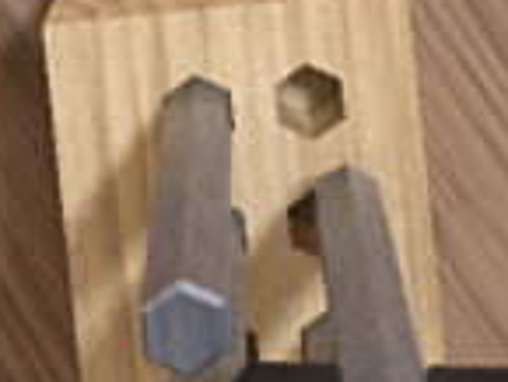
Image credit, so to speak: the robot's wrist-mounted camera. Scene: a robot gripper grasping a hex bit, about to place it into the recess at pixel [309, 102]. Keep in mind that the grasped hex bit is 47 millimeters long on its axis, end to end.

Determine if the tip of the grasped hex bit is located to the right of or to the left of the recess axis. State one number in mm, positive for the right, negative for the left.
1.6
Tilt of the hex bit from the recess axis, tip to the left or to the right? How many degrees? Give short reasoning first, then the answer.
Tip at (345, 197)
20 mm back along its center line: (365, 303)
If it were straight, that would be at (365, 303)
The difference has a component of 0.0 px to the left
At about 14.59 px/mm, that's 0.0 / 14.59 = 0.0 mm
Its rear end leans asin(0.0 / 20) = 0° that way
Answer: 0°
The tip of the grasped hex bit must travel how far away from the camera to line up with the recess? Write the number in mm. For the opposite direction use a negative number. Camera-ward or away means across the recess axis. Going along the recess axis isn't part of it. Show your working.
Tip at (345, 197), recess at (309, 102)
Gap along the axis ≈ 3.4 mm
Pushed straight in, it lands at (343, 182)
Its miss has a component of 84.1 px further from the camera
Scale that way ≈ 12.1 px/mm
Offset = 84.1 / 12.1 = 7.0 mm
Answer: -7.0
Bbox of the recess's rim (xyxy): [274, 64, 345, 139]
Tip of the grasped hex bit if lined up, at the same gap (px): (311, 115)
